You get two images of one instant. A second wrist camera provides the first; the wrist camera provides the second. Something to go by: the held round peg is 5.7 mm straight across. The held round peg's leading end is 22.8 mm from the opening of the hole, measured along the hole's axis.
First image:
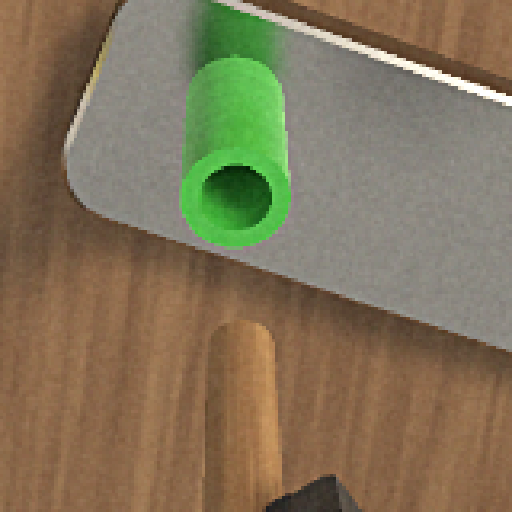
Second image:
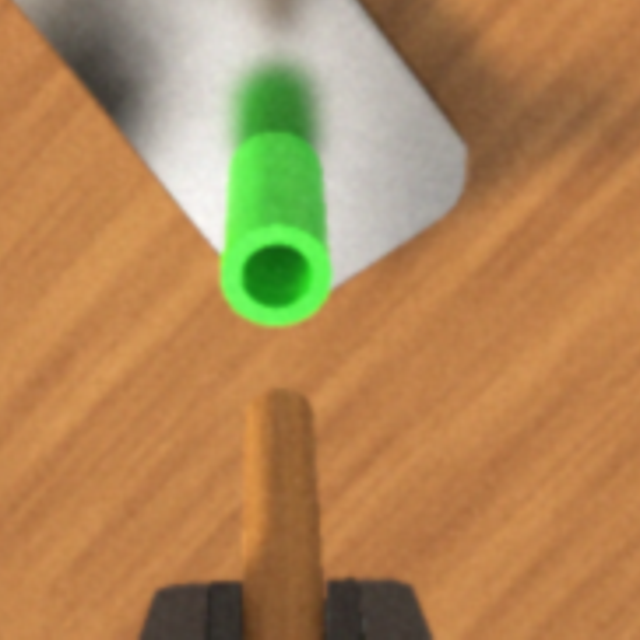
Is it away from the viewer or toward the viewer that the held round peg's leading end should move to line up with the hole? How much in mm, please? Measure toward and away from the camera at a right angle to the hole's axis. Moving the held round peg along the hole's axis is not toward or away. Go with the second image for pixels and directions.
away, 1 mm
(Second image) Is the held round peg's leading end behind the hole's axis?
no
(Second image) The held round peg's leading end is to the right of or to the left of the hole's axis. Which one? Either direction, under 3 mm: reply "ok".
ok
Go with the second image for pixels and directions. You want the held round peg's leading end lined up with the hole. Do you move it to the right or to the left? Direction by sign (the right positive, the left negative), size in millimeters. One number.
0
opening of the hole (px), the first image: [235, 198]
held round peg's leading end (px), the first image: [241, 350]
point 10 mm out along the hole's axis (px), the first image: [236, 256]
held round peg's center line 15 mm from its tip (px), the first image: [243, 480]
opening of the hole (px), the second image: [276, 276]
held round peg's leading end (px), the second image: [279, 418]
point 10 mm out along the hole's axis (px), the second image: [277, 335]
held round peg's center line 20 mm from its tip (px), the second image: [283, 602]
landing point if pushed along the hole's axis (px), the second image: [277, 269]
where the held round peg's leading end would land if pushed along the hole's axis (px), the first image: [238, 203]
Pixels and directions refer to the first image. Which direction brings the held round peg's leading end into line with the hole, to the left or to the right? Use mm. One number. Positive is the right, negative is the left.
0
